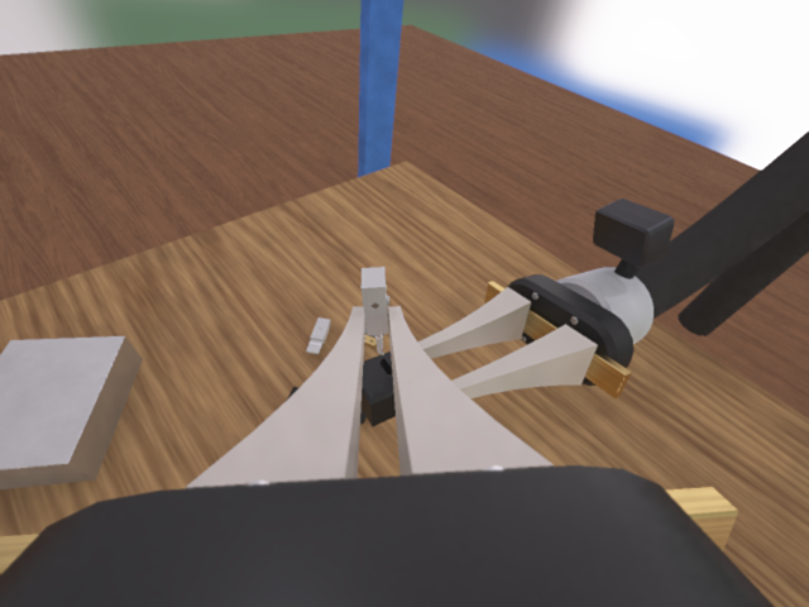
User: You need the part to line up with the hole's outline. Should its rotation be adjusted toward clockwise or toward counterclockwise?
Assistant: It should be adjusted toward counterclockwise.

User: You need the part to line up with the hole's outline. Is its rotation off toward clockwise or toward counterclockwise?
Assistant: It's off toward clockwise.

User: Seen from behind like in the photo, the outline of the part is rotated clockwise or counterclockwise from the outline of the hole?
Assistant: clockwise

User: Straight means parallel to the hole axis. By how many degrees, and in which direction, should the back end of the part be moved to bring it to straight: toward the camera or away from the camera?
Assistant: 9°, away from the camera

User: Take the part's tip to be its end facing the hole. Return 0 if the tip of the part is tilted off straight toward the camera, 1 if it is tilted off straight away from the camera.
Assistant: 1

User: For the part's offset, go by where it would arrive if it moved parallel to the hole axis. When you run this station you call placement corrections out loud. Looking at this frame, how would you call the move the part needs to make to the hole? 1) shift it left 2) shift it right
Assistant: 2

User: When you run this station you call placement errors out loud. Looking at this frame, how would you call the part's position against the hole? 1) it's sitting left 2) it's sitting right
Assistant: 1

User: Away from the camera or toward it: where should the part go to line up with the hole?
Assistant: Toward it
